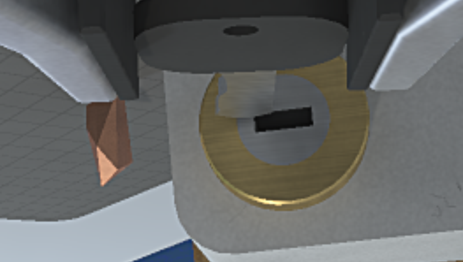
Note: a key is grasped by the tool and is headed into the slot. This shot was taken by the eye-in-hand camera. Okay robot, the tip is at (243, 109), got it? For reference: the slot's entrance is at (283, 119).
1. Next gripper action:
Swing the key's back end 3 deg to the left and 6 deg further from the camera, pivoting on its tip. Turn it 4 deg anticlockwise, as seen from its back end. Move the key 5.7 mm to the right and 2.9 mm nearer to the camera. Then push it straight in.
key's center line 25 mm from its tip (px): (242, 72)
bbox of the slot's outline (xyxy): [253, 106, 313, 132]
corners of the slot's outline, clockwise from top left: (253, 113), (311, 106), (313, 125), (254, 132)
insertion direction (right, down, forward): [0.12, 0.08, 0.99]
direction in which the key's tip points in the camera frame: [0.04, -0.02, 1.00]
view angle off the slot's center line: 16 deg
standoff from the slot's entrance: 1.8 mm
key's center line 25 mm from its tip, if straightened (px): (226, 55)
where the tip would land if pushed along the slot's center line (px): (244, 112)
